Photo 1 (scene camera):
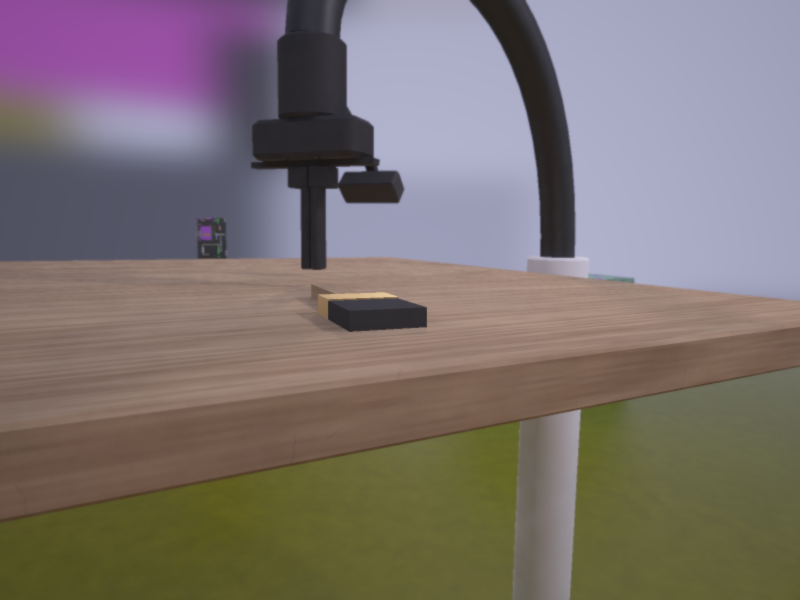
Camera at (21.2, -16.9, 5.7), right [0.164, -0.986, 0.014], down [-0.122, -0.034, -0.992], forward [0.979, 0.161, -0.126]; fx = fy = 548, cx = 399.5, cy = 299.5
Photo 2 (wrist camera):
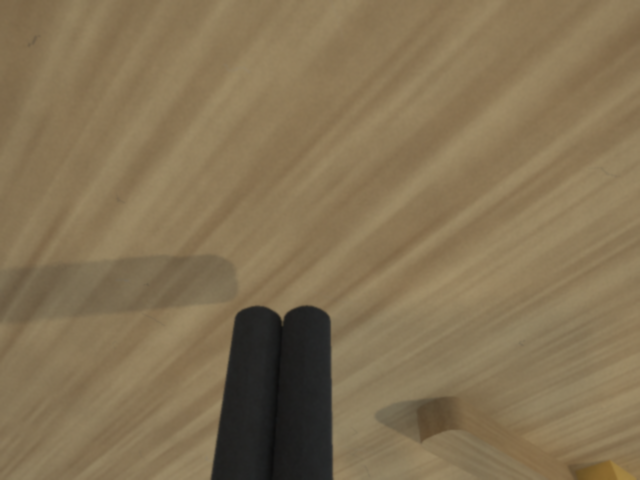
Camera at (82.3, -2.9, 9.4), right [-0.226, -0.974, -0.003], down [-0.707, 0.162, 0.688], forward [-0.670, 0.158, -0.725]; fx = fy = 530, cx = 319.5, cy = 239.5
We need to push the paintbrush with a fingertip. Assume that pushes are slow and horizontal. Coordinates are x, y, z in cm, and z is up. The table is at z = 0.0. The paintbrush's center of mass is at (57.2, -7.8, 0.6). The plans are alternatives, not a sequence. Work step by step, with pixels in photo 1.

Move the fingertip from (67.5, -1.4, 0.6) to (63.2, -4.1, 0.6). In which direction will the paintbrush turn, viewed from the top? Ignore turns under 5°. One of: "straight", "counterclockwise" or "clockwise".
Center of mass: (354, 304)
Path: (312, 286) to (327, 292)
The line of the push goes through the center of mass.
That leaves almost no lever to turn it.
Answer: straight

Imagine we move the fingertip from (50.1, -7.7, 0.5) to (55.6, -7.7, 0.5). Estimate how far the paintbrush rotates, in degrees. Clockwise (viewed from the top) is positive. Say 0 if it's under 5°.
Center of mass: (354, 304)
Path: (321, 323) to (347, 309)
Looking along the push, its line passes 0.1 cm left of the center of mass.
The fingertip meets that side 57° from head-on, so it slides along it, and the force ends up right of the center of mass.
That turns it counterclockwise.
Answer: -17

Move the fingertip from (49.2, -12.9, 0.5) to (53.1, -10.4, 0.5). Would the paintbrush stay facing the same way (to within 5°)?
Center of mass: (354, 304)
Path: (410, 329) to (380, 316)
The line of the push goes through the center of mass.
That leaves almost no lever to turn it.
Answer: Yes.

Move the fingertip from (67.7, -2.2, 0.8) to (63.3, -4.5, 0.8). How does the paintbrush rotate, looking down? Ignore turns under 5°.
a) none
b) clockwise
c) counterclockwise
Center of mass: (354, 304)
Path: (321, 284) to (333, 290)
Looking along the push, its line passes 0.1 cm right of the center of mass.
That leaves almost no lever to turn it.
Answer: a
